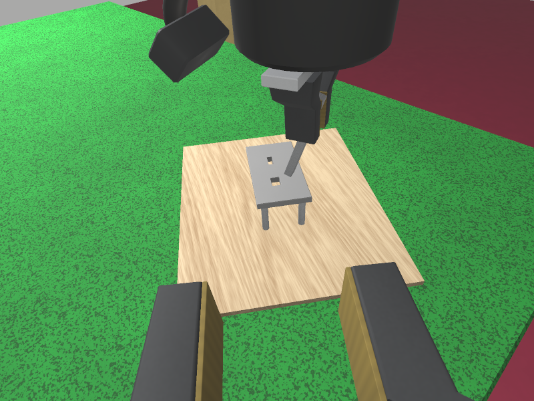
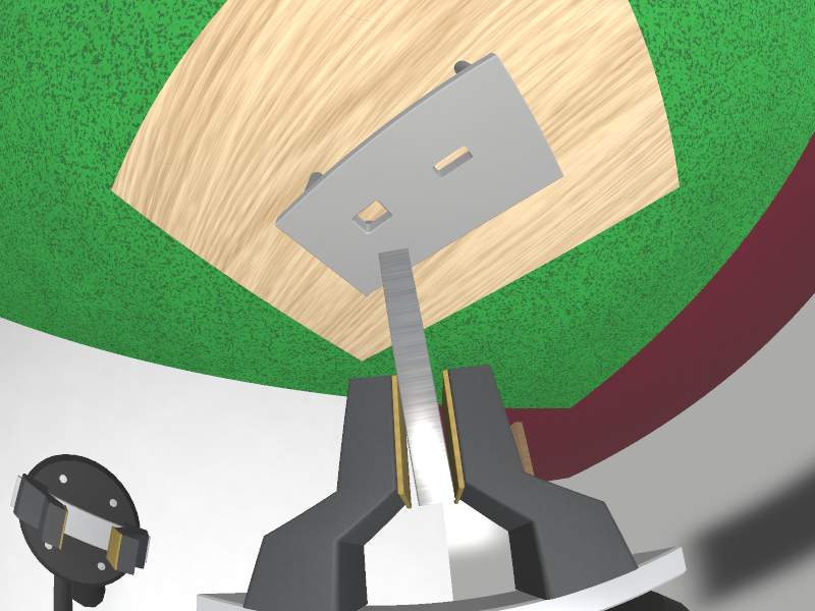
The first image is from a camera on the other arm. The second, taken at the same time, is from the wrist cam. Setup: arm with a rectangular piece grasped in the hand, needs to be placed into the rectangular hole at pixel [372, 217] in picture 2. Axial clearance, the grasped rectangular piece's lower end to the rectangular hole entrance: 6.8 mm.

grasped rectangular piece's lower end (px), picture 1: (289, 172)
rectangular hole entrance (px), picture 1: (275, 181)
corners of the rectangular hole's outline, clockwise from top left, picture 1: (270, 178), (279, 176), (281, 184), (272, 185)
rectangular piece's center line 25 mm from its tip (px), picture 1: (300, 145)
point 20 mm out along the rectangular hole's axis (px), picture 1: (275, 158)
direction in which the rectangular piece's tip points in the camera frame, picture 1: [-0.25, 0.66, 0.70]
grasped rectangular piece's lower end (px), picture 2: (393, 256)
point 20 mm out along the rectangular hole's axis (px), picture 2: (370, 266)
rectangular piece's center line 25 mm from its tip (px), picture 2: (409, 344)
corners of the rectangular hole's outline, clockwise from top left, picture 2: (351, 219), (376, 200), (392, 216), (367, 234)
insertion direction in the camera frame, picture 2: [-0.07, -0.73, 0.67]
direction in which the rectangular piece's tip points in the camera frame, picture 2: [-0.16, -0.89, 0.42]
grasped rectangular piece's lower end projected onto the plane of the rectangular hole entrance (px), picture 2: (392, 241)
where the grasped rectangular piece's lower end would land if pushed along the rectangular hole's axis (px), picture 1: (289, 180)
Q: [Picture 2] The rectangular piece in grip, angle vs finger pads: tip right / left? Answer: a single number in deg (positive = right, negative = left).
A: -4
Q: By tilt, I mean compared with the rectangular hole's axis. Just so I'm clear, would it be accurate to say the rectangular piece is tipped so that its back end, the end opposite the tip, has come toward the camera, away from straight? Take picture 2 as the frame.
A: No
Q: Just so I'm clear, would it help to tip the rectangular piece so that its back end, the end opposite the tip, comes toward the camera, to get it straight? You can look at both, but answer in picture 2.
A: Yes
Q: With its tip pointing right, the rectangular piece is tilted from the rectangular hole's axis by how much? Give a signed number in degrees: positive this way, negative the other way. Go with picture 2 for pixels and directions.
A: -6
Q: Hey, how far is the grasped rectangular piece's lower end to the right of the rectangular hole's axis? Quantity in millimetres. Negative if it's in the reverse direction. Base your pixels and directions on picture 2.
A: 5.6
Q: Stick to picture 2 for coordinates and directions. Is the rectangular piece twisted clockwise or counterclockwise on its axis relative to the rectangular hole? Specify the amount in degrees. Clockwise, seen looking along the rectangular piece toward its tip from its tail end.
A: clockwise, 33 degrees
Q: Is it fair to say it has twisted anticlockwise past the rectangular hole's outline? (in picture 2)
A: No
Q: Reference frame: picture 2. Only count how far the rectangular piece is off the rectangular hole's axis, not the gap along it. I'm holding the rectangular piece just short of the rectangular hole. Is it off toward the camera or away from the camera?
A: It's off away from the camera.
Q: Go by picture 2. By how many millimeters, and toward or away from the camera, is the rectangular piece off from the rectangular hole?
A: 7.9 mm away from the camera.
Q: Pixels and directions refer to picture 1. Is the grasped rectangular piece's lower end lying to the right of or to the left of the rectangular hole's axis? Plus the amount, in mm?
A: right, 9.7 mm
